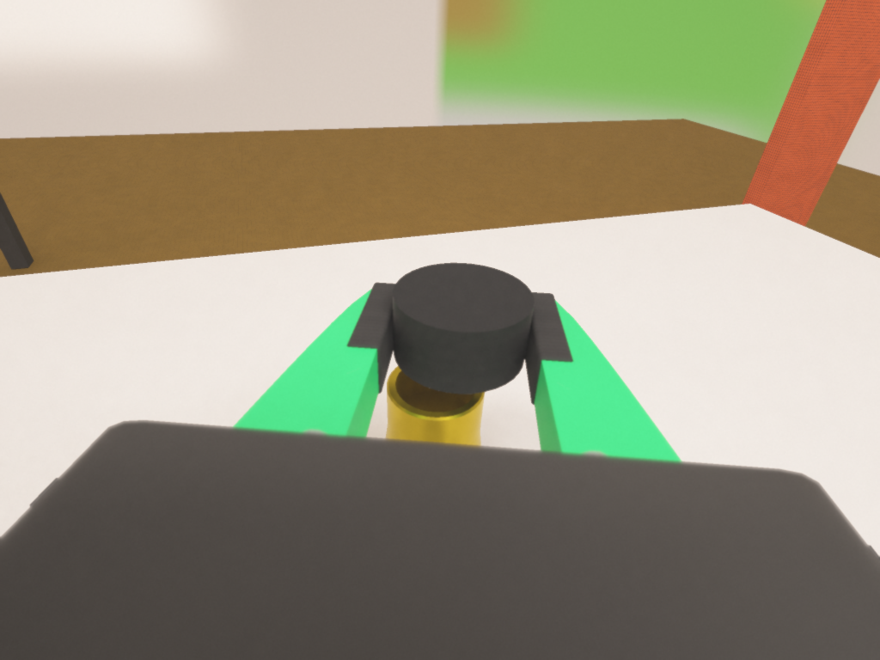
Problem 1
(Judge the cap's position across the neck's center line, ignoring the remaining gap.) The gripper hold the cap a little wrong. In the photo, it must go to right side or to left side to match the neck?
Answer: Left side
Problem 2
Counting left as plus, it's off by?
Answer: -6 mm
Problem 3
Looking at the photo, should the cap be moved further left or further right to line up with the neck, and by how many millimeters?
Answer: Further left, 6 mm
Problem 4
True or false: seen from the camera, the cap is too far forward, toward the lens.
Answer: True
